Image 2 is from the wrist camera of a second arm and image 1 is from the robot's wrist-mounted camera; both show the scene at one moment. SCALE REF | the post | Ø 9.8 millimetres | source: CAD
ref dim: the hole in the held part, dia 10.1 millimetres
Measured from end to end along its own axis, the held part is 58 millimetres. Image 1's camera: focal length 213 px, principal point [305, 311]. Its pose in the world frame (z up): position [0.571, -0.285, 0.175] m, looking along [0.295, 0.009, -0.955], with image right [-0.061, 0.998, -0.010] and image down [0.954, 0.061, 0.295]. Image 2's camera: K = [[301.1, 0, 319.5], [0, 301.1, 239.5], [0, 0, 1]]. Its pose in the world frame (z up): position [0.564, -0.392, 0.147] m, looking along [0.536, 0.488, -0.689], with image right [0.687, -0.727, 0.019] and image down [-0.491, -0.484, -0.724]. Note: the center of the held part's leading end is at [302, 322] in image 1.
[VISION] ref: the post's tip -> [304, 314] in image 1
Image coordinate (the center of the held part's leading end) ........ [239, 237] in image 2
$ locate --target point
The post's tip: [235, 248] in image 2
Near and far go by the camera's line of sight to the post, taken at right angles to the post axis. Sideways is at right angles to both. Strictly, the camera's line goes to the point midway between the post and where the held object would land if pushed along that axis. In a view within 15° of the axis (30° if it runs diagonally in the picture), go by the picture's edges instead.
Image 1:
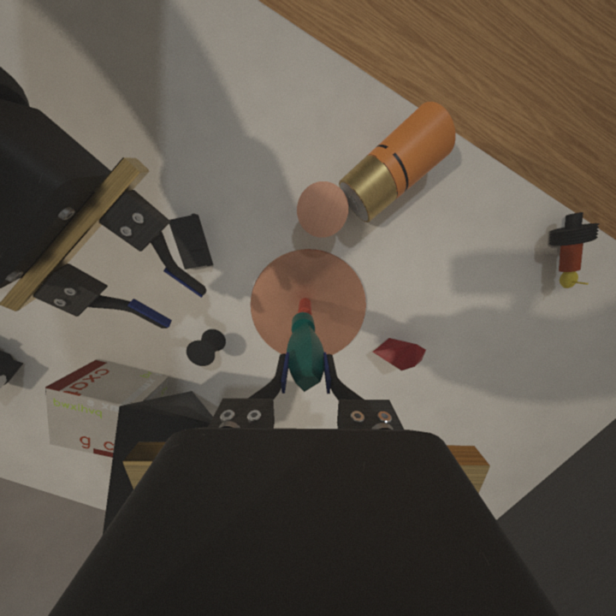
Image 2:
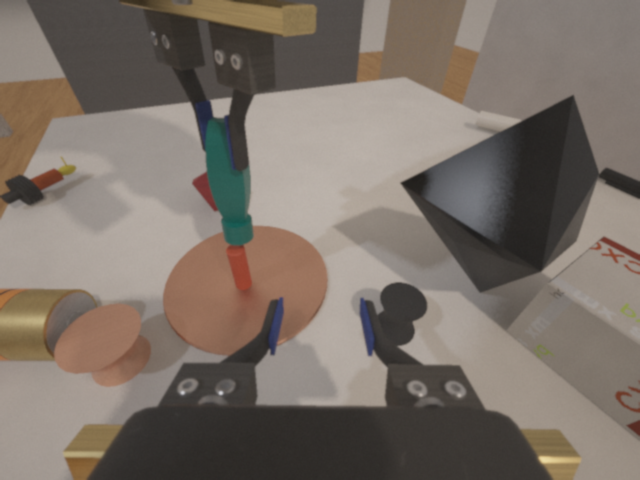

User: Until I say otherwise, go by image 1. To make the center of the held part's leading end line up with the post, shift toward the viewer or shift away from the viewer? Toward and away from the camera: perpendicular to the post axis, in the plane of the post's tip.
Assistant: Toward
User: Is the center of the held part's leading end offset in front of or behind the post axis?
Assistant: Behind
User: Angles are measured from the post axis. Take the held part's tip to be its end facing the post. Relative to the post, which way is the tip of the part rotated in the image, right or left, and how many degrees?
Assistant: Left, 4 degrees
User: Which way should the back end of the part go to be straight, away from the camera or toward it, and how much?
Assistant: Toward the camera, 6 degrees.
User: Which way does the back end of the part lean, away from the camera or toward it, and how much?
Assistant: Away from the camera, 6 degrees.
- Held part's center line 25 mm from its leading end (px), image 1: [304, 341]
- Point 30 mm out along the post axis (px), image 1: [304, 330]
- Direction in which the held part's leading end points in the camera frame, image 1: [-0.05, -0.39, 0.92]
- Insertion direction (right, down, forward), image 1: [0.01, -0.29, 0.96]
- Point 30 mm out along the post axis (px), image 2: [223, 202]
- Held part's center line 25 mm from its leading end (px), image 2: [232, 193]
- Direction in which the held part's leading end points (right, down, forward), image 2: [-0.04, 0.80, 0.60]
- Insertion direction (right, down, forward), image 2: [-0.02, 0.72, 0.69]
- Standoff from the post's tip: 6.9 mm
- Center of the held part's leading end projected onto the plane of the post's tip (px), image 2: [241, 246]
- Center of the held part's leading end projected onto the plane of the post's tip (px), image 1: [302, 318]
